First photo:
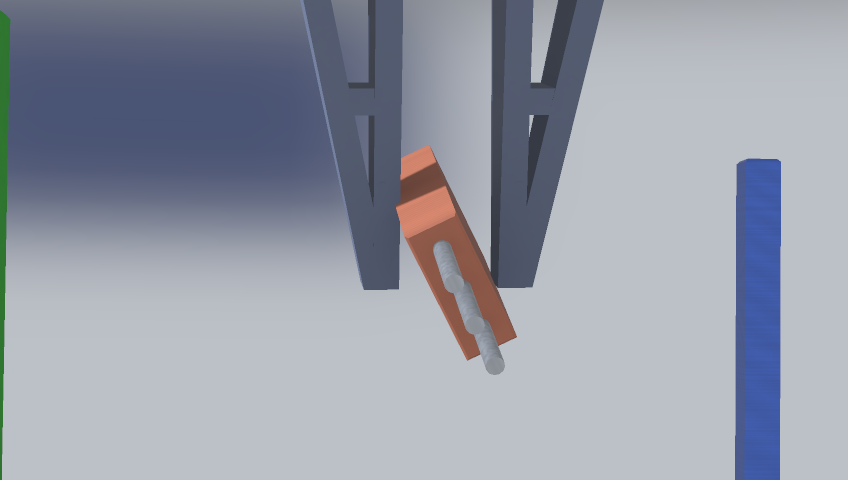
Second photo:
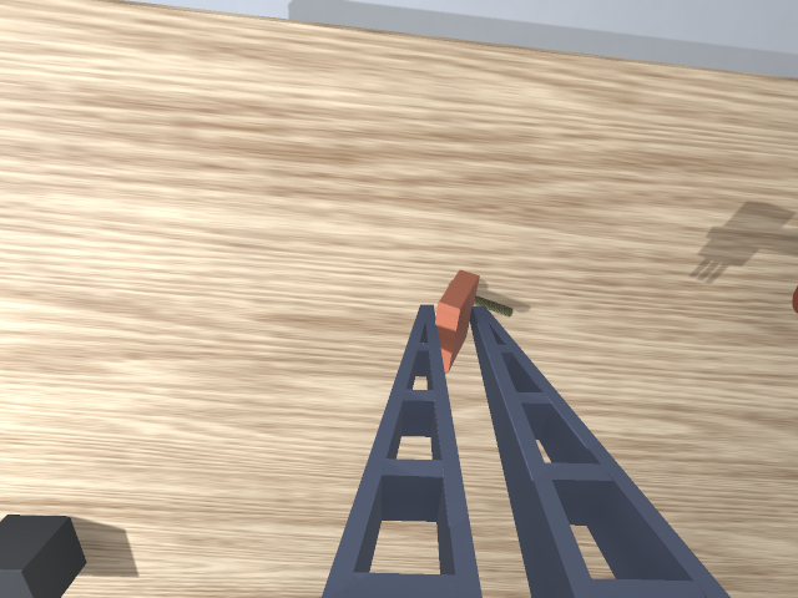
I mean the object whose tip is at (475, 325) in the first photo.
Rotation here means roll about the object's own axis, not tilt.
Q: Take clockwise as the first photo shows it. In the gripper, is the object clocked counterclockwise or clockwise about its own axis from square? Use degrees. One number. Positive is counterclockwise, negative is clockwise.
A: 27

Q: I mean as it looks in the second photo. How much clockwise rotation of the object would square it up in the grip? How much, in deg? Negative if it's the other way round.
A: -27

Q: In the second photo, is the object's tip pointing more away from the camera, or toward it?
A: away
